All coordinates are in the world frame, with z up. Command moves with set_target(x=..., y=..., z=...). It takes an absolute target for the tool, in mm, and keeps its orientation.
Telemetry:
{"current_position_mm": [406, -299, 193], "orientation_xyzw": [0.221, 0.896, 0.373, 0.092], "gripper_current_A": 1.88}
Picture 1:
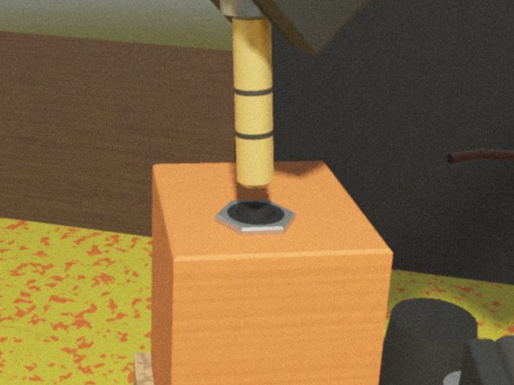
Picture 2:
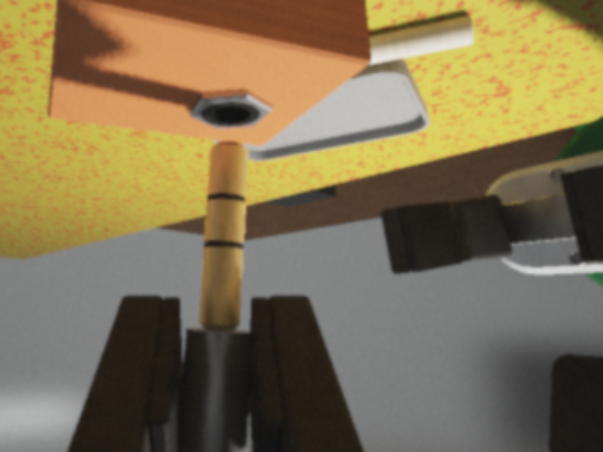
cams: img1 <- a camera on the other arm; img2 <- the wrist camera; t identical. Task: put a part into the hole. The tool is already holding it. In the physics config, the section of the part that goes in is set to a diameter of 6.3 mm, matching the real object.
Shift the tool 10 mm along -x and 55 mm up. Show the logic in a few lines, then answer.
Now at [406, -299, 193]
Move by [-10, 0, 55]
x: 406 - 10 = 396
y: -299 + 0 = -299
z: 193 + 55 = 248
=> set_target(x=396, y=-299, z=248)
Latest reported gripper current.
1.88 A
